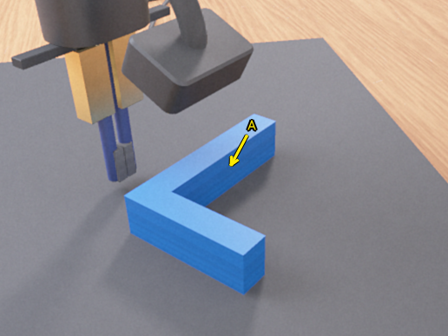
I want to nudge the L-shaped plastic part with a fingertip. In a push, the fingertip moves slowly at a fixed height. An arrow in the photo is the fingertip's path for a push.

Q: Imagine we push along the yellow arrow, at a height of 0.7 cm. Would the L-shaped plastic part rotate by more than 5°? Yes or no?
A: Yes
